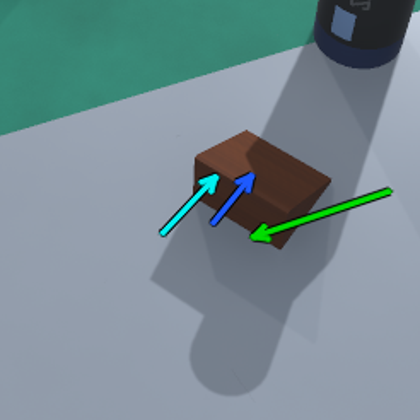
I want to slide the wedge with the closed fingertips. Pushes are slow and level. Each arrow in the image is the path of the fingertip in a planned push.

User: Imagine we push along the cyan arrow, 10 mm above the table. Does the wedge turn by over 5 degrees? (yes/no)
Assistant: yes
